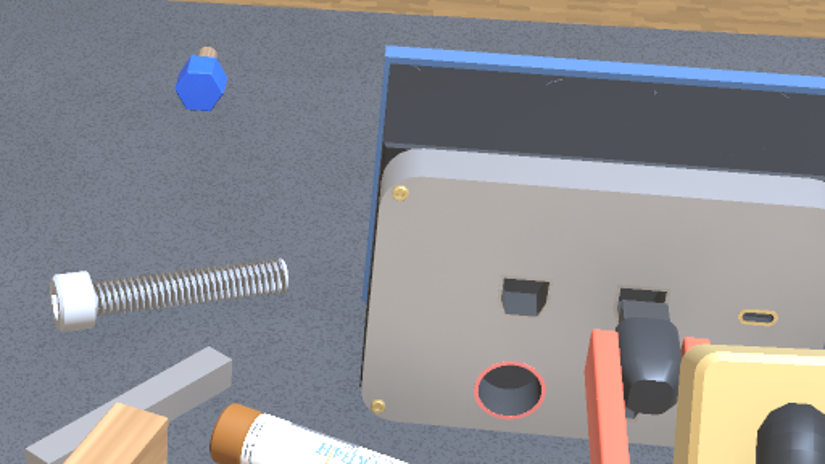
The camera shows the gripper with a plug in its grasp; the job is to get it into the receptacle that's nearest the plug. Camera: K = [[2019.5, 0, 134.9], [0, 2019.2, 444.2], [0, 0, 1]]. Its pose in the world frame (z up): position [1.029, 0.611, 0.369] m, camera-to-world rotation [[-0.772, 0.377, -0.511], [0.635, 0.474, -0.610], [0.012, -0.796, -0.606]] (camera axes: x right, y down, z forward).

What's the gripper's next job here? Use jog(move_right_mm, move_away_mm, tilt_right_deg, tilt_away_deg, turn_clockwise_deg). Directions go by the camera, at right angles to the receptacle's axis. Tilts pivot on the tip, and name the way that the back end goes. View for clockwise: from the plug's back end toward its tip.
jog(0.0, -0.1, 0, 0, 0)
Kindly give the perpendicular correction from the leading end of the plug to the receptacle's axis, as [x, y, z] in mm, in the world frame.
[0.0, 0.0, 0.1]
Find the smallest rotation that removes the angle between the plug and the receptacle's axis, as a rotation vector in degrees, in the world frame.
[0, 0, 0]
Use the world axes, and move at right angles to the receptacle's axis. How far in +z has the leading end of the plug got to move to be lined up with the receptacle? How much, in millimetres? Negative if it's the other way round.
0.1
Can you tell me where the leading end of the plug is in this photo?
(641, 318)
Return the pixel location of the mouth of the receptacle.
(640, 307)
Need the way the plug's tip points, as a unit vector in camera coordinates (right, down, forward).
[0.14, -0.60, 0.79]
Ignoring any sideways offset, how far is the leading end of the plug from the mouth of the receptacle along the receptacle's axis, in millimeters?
5.7 mm
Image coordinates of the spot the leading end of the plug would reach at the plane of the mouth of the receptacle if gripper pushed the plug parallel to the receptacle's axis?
(640, 307)
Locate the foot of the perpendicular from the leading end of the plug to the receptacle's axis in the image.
(641, 318)
